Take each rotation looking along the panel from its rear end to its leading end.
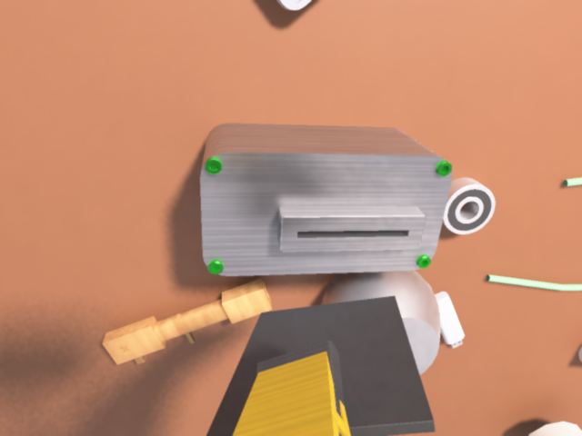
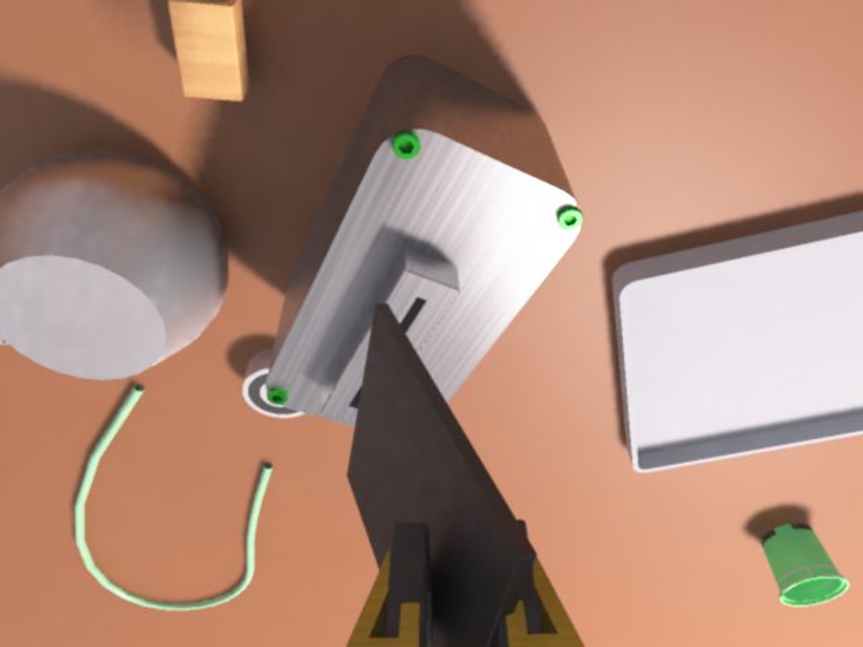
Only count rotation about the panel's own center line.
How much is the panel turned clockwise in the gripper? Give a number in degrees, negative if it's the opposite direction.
14
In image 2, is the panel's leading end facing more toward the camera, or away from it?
away
